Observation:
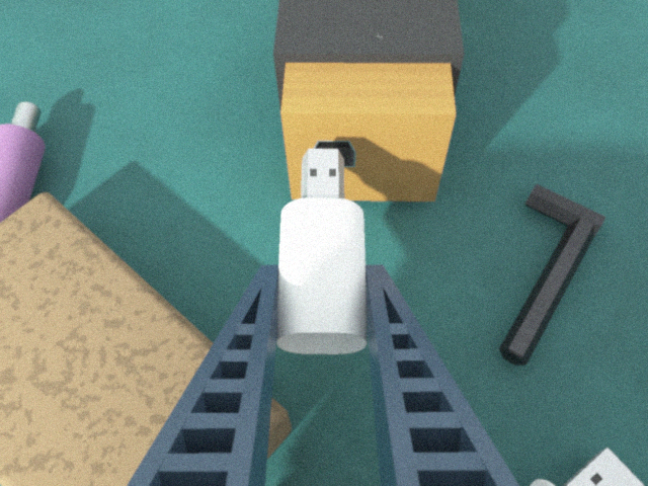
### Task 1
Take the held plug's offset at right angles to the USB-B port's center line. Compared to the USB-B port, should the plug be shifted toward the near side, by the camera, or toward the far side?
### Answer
Toward the far side, 6.2 mm.
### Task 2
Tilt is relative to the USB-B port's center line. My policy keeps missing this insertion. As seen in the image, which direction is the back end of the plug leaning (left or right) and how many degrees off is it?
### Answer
Right, 2 degrees
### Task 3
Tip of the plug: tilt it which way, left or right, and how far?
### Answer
2° to the right
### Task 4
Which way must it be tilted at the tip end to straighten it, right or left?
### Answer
right
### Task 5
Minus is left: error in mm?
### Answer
-2.1 mm
